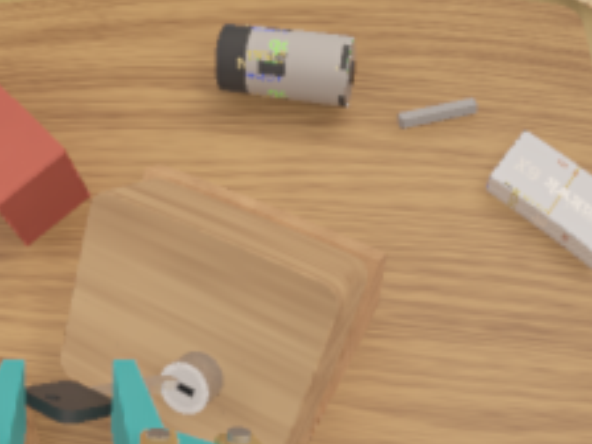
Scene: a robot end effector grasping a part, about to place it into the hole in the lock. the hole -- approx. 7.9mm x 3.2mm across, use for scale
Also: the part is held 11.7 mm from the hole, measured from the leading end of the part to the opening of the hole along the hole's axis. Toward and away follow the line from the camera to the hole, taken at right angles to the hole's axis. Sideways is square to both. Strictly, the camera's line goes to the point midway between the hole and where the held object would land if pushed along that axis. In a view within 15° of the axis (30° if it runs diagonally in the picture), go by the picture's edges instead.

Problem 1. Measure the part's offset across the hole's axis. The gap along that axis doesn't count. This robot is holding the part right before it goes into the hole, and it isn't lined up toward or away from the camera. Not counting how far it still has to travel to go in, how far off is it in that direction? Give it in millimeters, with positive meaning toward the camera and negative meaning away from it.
+7.6 mm
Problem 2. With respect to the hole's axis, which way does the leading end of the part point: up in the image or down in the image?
Down
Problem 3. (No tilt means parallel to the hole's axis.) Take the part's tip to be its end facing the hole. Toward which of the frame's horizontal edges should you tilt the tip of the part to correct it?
Toward the top edge
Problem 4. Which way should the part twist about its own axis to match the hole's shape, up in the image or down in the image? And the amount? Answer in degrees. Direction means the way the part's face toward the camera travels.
Unclear from this view: somewhere between 1° down and 34° down. A closer look or another angle would help.
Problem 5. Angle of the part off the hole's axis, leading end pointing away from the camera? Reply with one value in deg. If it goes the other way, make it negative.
-1
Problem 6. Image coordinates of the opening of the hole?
[183, 388]
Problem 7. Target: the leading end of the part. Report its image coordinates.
[175, 381]
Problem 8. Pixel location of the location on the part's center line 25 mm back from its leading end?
[117, 392]
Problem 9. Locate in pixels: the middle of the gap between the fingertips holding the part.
[68, 396]
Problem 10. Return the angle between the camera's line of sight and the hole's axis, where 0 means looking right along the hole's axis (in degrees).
36
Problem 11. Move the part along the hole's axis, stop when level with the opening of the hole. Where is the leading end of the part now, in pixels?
[193, 368]
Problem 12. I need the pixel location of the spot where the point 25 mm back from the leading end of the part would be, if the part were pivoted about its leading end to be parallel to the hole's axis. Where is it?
[131, 413]
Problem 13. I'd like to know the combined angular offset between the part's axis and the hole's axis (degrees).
16
